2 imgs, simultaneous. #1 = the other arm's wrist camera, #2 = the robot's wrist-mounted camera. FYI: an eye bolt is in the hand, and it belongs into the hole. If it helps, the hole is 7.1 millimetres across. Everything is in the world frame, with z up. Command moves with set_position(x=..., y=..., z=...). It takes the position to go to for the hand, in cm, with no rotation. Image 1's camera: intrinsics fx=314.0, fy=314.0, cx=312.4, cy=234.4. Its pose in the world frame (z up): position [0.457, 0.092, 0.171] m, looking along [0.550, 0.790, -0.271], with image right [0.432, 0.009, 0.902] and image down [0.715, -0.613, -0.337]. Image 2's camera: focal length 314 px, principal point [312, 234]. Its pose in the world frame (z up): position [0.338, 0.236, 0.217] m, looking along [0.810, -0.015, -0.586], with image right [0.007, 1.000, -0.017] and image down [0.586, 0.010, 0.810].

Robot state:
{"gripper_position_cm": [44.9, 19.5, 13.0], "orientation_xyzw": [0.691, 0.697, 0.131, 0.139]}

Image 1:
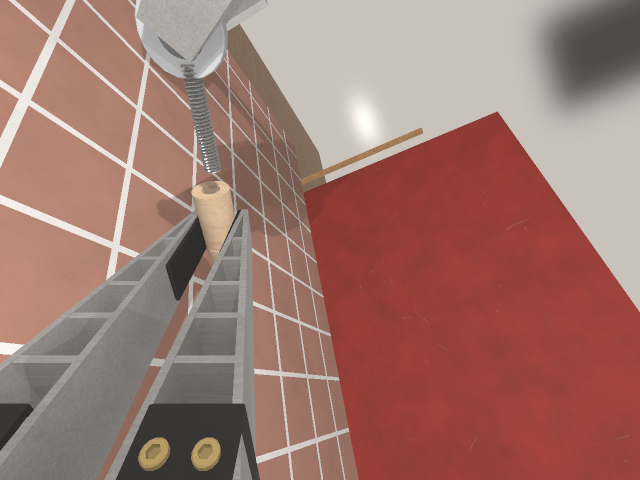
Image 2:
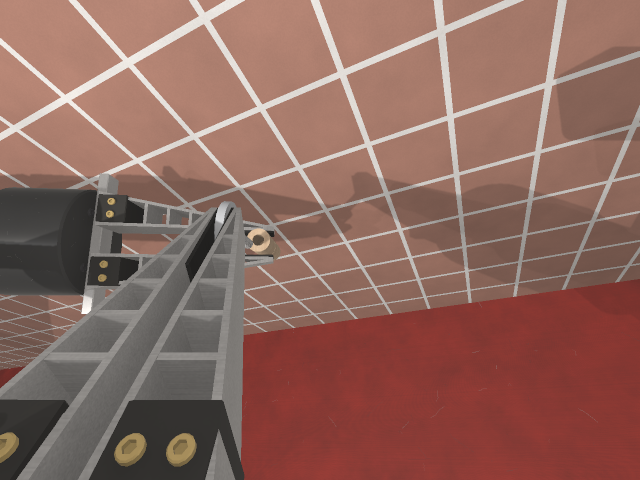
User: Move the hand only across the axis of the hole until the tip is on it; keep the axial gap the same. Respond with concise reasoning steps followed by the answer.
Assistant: Now at [44.9, 19.5, 13.0]
Move by [-0.2, 0.4, -0.4]
x: 44.9 - 0.2 = 44.7
y: 19.5 + 0.4 = 19.9
z: 13.0 - 0.4 = 12.6
Answer: set_position(x=44.7, y=19.9, z=12.6)
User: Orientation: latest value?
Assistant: [0.691, 0.697, 0.131, 0.139]
